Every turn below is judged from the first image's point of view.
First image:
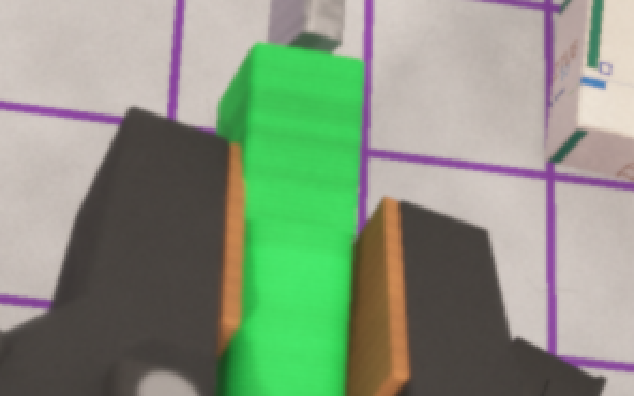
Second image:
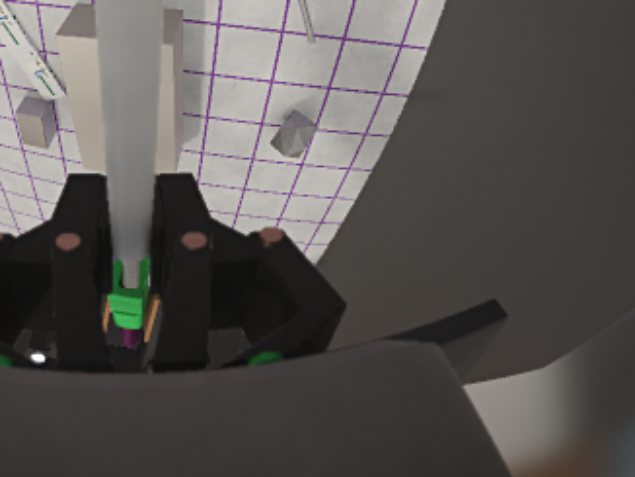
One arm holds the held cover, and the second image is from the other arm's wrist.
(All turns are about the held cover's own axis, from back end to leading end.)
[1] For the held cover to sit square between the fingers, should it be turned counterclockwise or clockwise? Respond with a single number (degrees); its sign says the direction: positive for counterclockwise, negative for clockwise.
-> -6

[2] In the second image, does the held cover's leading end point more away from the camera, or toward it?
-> Toward

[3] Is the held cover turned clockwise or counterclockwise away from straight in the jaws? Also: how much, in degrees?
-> Counterclockwise, 6 degrees
